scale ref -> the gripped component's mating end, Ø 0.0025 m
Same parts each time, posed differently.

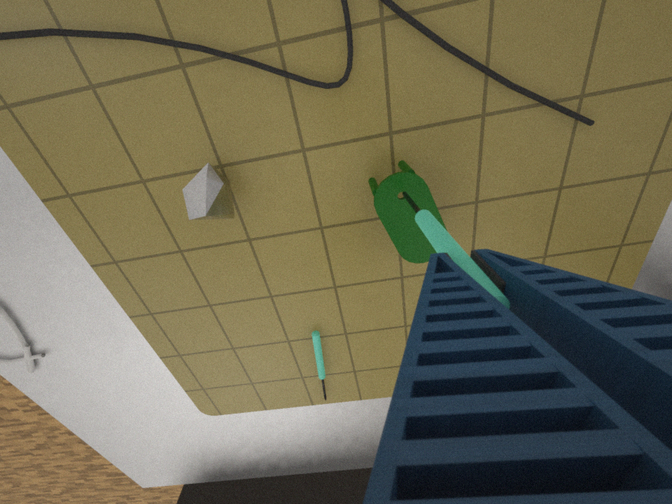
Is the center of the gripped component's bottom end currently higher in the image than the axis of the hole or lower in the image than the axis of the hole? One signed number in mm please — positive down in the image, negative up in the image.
-3
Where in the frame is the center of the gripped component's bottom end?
(403, 191)
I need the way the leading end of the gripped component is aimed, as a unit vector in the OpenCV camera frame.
[0.01, -0.46, 0.89]

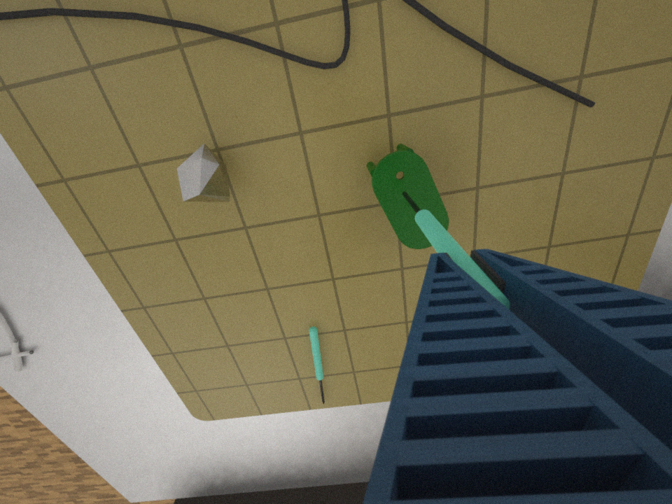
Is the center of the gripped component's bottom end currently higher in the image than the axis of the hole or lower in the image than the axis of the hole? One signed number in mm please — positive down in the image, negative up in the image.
8
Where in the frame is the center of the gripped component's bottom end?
(403, 191)
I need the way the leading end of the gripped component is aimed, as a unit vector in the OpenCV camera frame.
[0.01, -0.46, 0.89]

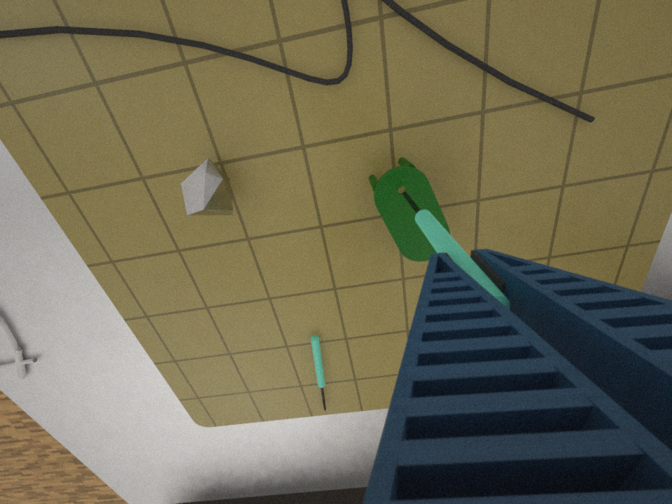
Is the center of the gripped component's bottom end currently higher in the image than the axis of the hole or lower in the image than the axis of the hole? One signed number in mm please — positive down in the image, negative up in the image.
0
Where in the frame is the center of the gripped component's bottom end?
(403, 191)
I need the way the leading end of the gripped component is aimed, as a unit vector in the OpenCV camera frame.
[0.01, -0.46, 0.89]

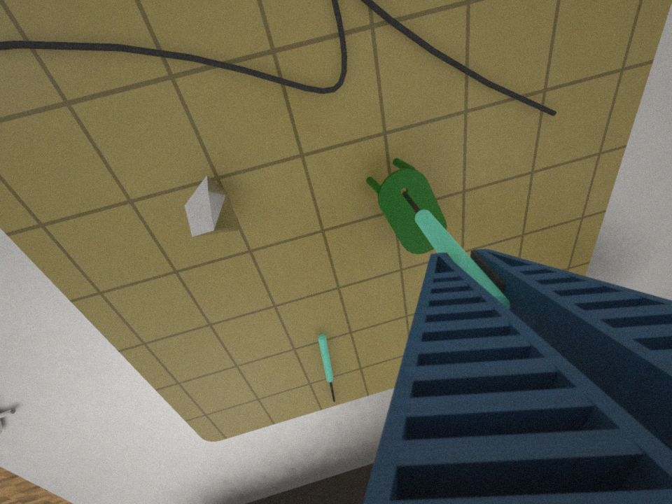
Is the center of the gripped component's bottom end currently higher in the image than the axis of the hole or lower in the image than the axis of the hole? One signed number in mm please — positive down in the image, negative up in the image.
-4
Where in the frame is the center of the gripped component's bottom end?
(403, 191)
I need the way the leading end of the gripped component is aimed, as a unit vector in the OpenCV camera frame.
[0.01, -0.46, 0.89]

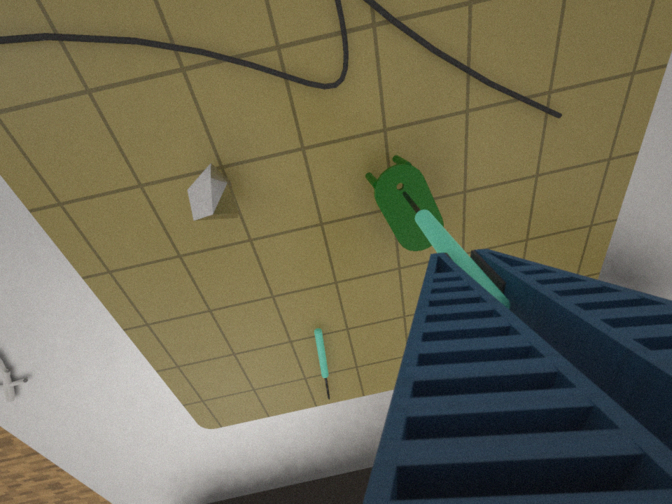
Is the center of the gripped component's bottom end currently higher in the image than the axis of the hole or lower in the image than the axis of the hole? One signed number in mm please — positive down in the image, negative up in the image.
-2
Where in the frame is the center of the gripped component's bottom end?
(403, 191)
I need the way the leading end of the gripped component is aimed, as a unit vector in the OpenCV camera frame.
[0.01, -0.46, 0.89]

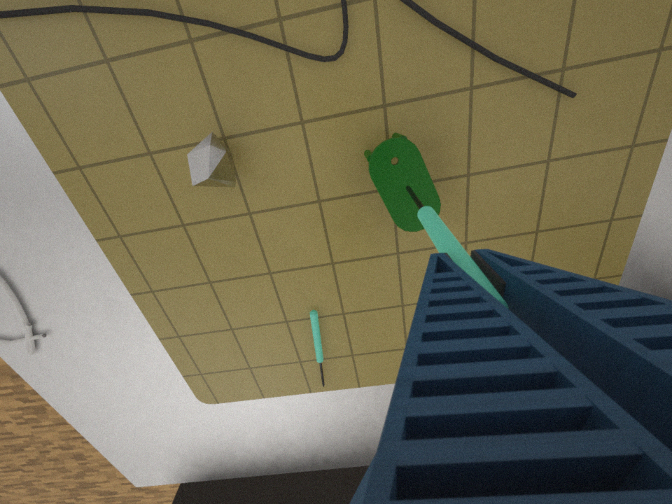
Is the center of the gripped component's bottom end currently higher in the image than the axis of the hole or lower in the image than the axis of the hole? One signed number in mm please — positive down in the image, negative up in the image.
10
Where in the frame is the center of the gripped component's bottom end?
(406, 185)
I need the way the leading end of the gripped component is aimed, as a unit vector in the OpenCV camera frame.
[0.02, -0.50, 0.87]

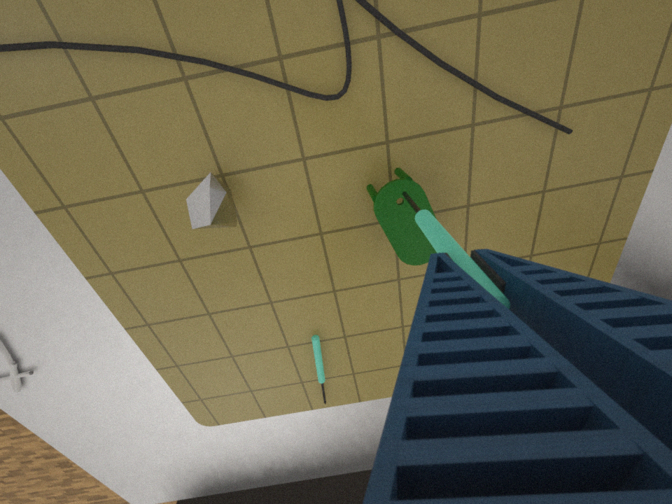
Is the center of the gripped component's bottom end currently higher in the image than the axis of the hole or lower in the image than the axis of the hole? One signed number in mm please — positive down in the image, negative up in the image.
-9
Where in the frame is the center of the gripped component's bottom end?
(403, 191)
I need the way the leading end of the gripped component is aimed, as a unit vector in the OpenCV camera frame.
[0.01, -0.46, 0.89]

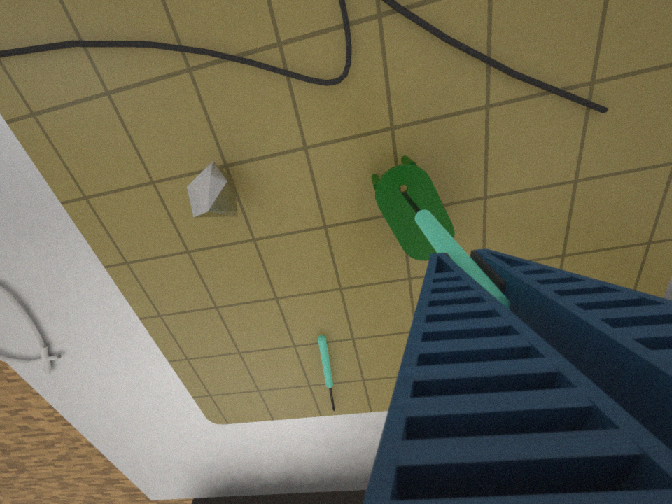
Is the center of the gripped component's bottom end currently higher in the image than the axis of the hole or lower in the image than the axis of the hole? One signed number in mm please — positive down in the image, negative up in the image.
1
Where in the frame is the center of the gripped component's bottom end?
(403, 191)
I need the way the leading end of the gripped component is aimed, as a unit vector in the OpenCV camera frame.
[0.01, -0.46, 0.89]
